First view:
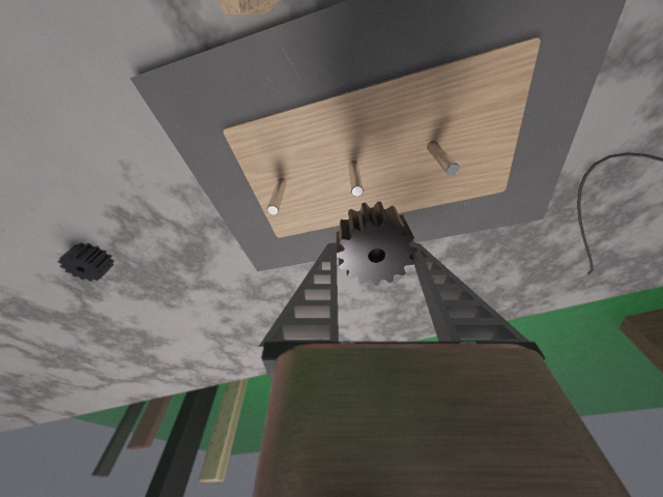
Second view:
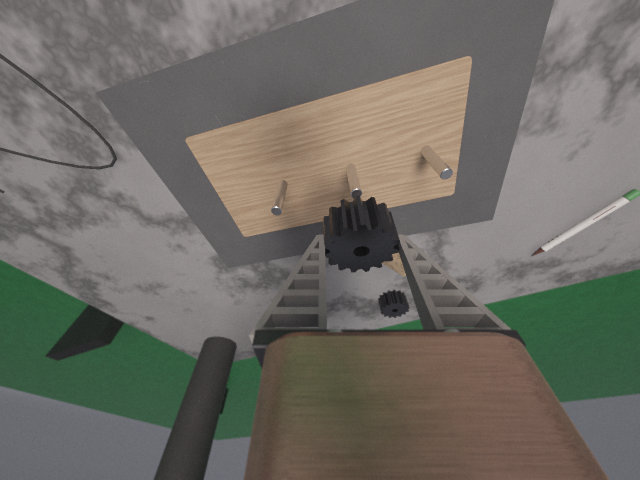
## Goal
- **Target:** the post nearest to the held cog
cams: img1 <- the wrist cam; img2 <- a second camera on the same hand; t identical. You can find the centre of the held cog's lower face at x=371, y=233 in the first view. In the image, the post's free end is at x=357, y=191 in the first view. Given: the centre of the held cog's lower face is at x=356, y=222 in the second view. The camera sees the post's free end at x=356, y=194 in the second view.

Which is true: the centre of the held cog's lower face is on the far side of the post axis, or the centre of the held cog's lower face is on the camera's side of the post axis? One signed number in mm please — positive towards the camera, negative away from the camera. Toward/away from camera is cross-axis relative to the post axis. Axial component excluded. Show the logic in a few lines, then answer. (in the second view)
The second view: leading end at x=356, y=222, post at x=356, y=194
The first view: leading end at x=371, y=233, post at x=357, y=191
Let g be the gap along the axis, d the offset away from the second view's camera, and s the offset to the right in the second view
s ≈ -3.5 mm
In the second view it looks 15.6 mm out along the axis: 0.52 g + 0.85 d + 0.02 s = 15.6
In the first view it looks 24.0 mm out along the axis: 0.48 g - 0.87 d + 0.05 s = 24.0
Solving: g = 39.7 mm, d = -5.9 mm
Answer: 5.9
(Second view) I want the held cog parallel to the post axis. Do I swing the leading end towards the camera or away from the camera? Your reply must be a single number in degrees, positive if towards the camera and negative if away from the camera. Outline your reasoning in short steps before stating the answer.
Leading end at x=356, y=222
20 mm back along its center line: x=361, y=250
If it were straight, that would be at x=361, y=247
The difference has a component of 3.6 px away from the camera
At about 1.41 px/mm, that's 3.6 / 1.41 = 2.6 mm
Its back end leans asin(2.6 / 20) = 7° that way, so its leading end points towards the camera
Answer: -7
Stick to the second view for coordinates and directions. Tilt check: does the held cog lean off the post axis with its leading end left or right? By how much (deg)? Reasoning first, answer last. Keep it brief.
Leading end at x=356, y=222
20 mm back along its center line: x=361, y=250
If it were straight, that would be at x=361, y=247
The difference has a component of 0.9 px left
At about 2.0 px/mm, that's 0.9 / 2.0 = 0.4 mm
Its back end leans asin(0.4 / 20) = 1° that way, so its leading end points right
Answer: Right, 1°
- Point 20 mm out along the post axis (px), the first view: x=360, y=207
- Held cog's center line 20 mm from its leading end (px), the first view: x=376, y=255
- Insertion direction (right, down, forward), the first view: [0.00, -0.66, 0.75]
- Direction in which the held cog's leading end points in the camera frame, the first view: [0.01, -0.56, 0.83]
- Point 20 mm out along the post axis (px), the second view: x=360, y=210
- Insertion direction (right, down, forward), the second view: [0.00, -0.66, 0.75]
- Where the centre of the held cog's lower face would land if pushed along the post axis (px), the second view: x=350, y=188
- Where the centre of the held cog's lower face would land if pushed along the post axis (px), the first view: x=364, y=197
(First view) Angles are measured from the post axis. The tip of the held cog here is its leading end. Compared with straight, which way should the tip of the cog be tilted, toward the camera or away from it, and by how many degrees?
Toward the camera, 7°
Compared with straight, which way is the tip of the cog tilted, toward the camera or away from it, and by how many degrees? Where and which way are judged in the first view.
Away from the camera, 7°
